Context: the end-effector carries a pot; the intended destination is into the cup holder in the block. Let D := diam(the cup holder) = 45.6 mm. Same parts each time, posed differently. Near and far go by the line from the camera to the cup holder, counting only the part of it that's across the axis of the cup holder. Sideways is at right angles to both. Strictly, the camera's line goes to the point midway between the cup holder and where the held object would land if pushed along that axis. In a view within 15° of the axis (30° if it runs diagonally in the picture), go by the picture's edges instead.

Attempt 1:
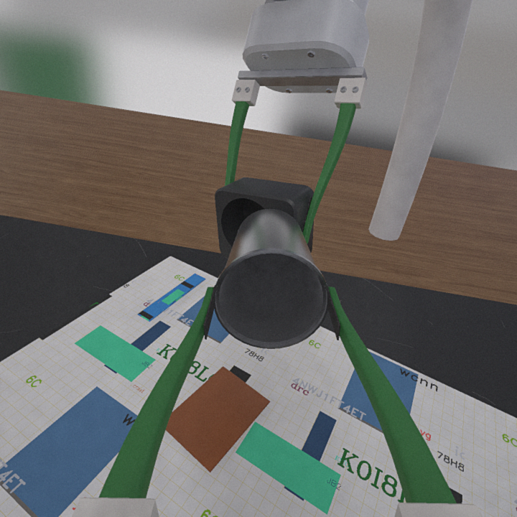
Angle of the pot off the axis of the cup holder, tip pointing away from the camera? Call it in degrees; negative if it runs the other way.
25

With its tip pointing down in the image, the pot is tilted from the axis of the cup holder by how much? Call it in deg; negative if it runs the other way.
-16

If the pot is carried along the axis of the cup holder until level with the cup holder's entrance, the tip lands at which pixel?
(277, 234)

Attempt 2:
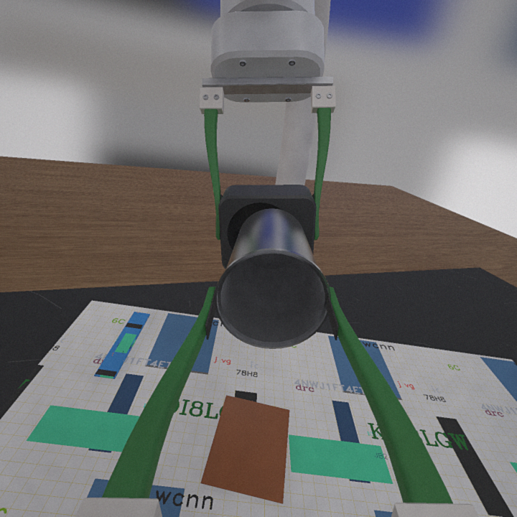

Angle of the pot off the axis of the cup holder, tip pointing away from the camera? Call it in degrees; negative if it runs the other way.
0

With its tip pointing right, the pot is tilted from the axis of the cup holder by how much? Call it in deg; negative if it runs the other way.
0

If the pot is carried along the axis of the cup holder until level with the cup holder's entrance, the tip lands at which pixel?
(271, 233)

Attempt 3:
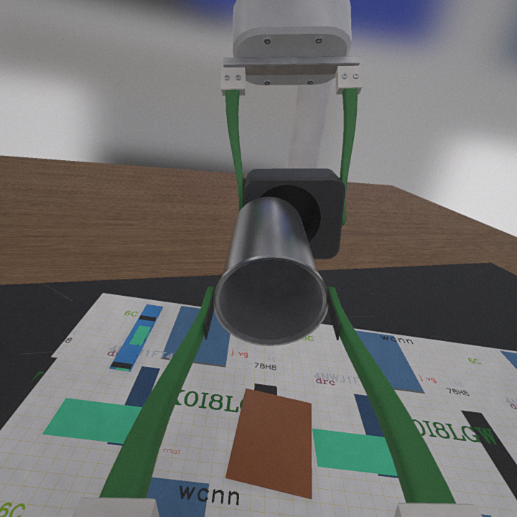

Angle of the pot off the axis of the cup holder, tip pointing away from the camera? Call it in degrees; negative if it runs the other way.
-8

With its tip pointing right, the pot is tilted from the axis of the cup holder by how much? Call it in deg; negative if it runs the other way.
0

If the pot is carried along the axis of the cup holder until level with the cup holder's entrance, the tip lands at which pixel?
(268, 223)
